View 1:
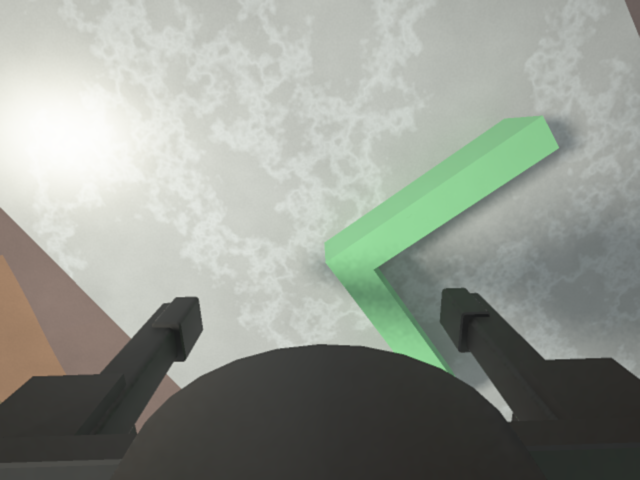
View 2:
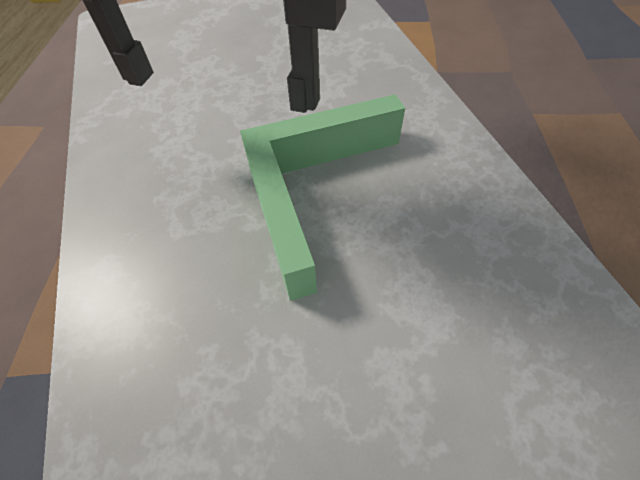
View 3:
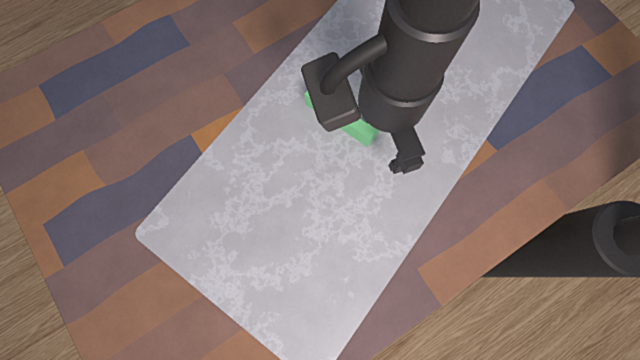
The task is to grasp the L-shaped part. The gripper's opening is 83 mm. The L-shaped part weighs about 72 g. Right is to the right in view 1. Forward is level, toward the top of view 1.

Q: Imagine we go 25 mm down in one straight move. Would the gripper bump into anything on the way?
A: No
